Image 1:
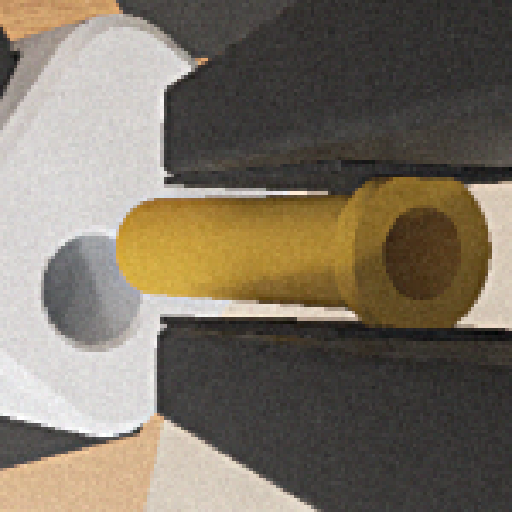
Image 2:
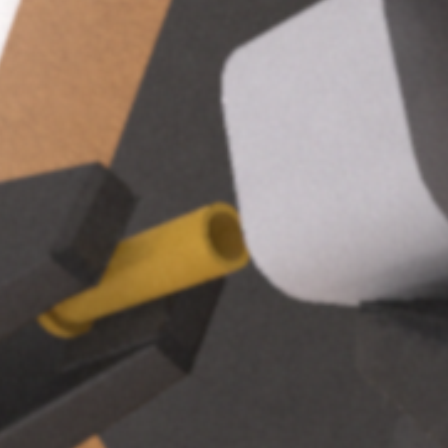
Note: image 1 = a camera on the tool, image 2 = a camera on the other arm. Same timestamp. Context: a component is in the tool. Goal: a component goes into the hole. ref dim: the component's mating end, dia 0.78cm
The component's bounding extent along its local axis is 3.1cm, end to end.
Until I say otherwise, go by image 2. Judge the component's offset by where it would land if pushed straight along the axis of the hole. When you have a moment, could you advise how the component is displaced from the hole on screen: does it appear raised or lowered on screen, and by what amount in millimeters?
Lowered, 4.1 mm
